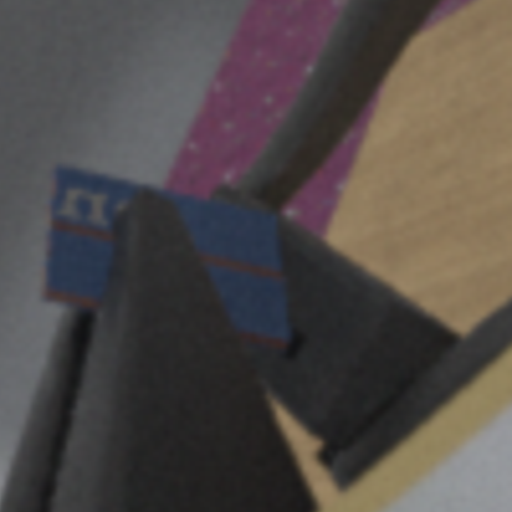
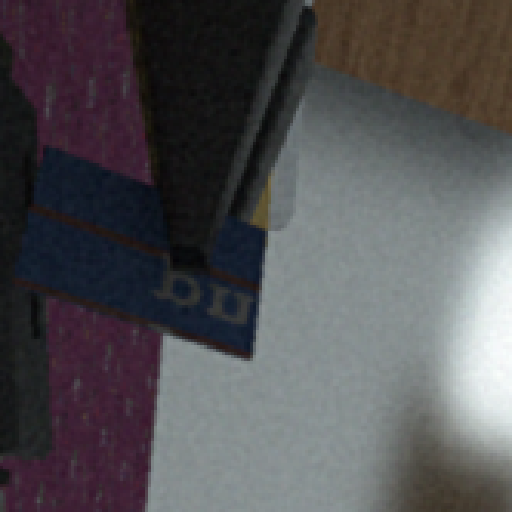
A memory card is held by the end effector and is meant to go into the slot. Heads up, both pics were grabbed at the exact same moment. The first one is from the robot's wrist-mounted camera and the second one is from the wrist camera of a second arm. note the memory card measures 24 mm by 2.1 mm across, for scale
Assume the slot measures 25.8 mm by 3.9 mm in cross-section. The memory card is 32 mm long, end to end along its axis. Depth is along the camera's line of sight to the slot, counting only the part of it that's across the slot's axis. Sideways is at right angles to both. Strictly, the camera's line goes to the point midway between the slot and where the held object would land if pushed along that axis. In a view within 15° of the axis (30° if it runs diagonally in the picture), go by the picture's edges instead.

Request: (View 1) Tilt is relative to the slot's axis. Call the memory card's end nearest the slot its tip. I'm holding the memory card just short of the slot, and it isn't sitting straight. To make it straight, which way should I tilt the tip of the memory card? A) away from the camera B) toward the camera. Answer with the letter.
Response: A
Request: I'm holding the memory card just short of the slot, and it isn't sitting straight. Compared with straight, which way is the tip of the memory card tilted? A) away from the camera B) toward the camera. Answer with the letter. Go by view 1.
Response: B
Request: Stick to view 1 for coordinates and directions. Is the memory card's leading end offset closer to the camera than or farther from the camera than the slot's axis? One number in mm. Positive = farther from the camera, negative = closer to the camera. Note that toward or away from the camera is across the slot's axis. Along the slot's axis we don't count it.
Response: -4
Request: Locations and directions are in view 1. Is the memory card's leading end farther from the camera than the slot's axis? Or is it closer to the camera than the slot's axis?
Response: closer
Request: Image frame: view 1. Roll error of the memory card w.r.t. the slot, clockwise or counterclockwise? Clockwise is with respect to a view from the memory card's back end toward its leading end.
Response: clockwise
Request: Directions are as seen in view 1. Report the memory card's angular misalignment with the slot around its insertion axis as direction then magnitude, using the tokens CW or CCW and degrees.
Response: CW 29.1
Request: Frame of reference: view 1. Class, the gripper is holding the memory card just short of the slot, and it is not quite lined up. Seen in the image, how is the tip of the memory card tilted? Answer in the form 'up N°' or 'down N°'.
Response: up 12.3°
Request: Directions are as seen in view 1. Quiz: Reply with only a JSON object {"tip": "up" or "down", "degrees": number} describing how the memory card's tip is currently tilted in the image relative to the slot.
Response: {"tip": "up", "degrees": 12.3}
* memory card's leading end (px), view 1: [280, 280]
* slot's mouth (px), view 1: [257, 313]
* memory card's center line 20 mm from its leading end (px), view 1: [138, 248]
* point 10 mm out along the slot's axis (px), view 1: [200, 287]
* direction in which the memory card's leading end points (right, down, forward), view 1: [0.96, 0.21, 0.19]
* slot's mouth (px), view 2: [31, 247]
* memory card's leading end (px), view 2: [29, 212]
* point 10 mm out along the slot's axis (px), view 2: [105, 253]
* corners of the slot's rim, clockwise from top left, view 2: [22, 147], [30, 157], [40, 341], [32, 337]
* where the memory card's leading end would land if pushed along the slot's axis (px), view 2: [17, 211]
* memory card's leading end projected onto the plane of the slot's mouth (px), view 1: [289, 284]
